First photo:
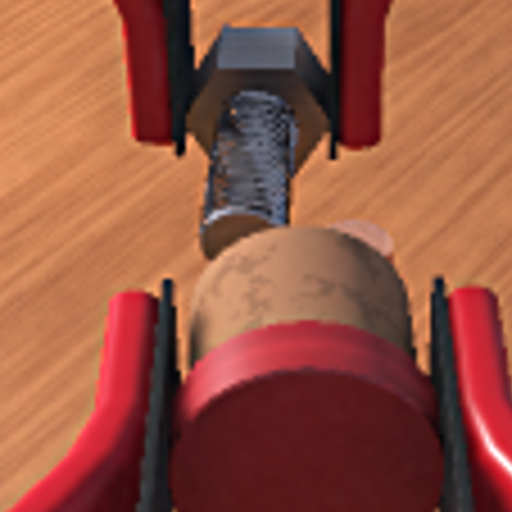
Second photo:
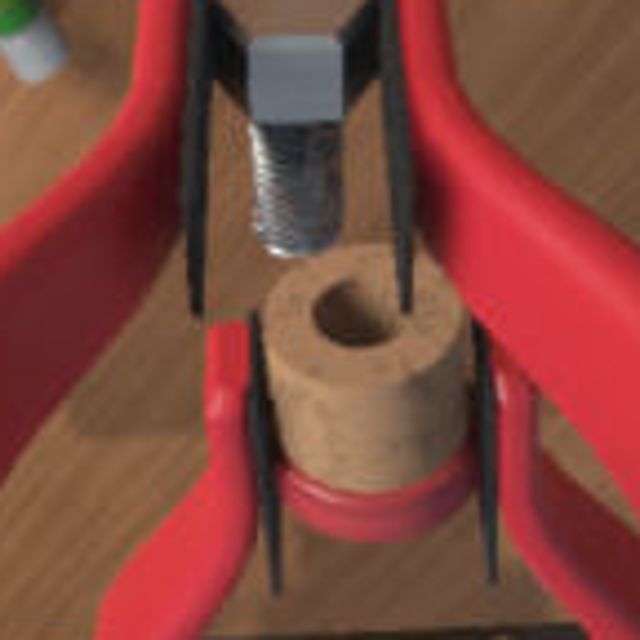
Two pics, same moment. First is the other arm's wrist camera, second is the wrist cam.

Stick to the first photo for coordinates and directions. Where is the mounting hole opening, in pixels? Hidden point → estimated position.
(299, 317)

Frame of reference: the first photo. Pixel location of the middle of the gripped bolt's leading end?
(242, 245)

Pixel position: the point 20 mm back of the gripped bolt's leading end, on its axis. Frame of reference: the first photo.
(255, 137)

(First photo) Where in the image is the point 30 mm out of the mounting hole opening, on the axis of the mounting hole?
(291, 160)

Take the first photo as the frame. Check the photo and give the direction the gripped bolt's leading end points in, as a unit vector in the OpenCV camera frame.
[-0.07, 0.66, -0.75]

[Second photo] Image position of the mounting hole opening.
(361, 311)

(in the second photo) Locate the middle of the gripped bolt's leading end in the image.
(299, 227)

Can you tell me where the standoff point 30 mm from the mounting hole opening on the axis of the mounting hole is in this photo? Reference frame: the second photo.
(338, 101)

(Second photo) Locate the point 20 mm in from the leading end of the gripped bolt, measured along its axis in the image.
(295, 90)

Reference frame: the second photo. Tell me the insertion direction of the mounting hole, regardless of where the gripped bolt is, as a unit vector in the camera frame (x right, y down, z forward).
[0.11, 0.85, 0.51]

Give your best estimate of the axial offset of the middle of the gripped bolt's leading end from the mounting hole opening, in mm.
13.2

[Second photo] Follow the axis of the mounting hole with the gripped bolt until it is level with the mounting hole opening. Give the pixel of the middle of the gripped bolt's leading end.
(310, 315)

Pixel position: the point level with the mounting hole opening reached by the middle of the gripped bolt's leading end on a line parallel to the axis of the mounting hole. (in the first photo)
(242, 319)

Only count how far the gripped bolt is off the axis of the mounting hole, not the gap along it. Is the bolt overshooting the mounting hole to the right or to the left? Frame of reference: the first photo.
left

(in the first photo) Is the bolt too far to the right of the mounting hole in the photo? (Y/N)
N

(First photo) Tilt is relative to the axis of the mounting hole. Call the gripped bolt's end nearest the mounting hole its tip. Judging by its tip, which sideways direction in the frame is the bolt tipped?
Left

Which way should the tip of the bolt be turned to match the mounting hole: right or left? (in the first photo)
Right

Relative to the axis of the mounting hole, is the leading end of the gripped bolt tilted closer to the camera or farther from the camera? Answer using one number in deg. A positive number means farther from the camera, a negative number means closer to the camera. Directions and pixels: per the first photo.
4.4

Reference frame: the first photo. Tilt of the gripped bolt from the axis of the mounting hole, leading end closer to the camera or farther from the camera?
Farther
